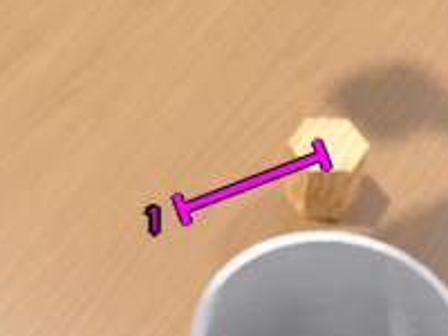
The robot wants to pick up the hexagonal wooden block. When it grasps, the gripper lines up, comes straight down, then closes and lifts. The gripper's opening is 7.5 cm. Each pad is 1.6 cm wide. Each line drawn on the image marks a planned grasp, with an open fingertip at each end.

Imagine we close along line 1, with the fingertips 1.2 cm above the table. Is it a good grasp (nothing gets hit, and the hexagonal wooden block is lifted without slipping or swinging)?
No
